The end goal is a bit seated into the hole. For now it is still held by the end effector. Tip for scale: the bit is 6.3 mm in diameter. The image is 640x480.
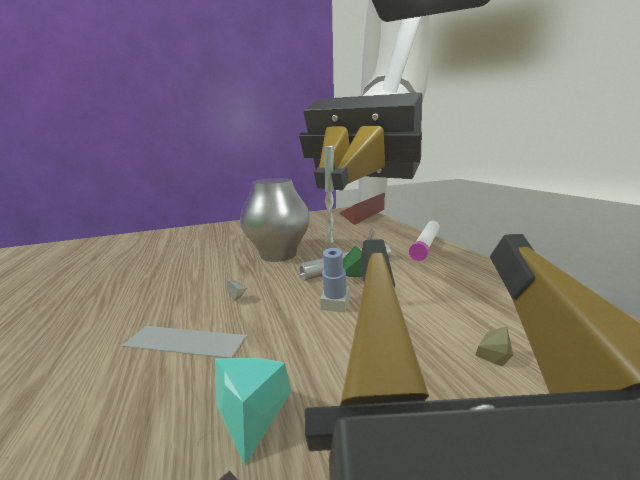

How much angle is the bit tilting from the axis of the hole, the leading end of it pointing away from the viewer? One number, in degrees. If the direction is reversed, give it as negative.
-7
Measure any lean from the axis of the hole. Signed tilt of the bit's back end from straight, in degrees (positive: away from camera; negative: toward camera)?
+7°
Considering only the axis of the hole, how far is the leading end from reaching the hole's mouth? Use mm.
11.8 mm
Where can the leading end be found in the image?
x=329, y=241
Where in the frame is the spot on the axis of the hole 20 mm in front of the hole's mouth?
x=331, y=229
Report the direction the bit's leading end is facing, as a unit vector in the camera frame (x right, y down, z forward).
[0.01, 0.94, 0.34]
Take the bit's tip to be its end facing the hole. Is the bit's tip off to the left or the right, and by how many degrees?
The left, 4°
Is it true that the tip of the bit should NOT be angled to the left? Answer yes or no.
yes
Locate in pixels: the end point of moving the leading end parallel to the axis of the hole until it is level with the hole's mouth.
x=330, y=255
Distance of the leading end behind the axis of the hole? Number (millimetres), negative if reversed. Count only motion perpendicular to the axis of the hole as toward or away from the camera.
-3.8
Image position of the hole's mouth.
x=332, y=252
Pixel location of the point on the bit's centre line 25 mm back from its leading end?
x=329, y=210
